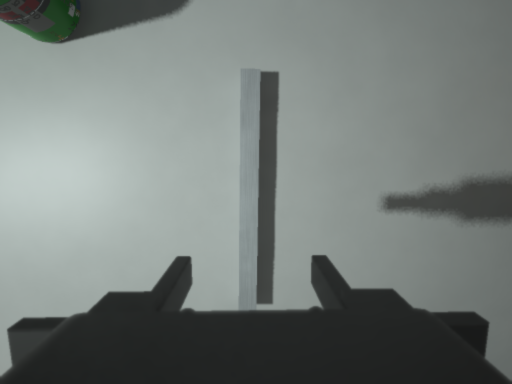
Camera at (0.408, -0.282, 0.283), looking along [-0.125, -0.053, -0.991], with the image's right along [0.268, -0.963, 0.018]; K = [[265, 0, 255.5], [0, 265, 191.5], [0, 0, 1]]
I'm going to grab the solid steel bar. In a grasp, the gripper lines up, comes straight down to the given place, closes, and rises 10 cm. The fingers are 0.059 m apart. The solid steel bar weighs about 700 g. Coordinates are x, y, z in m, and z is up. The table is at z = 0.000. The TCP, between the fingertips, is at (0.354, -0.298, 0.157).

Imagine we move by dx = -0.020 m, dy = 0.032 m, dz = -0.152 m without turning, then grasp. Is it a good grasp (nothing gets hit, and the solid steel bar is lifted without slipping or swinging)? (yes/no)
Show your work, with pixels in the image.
Open fingertips: (190, 219) and (245, 219)
Their height above the table: 0.005 m
Way in: a finger hits the solid steel bar at (251, 228).
Answer: no
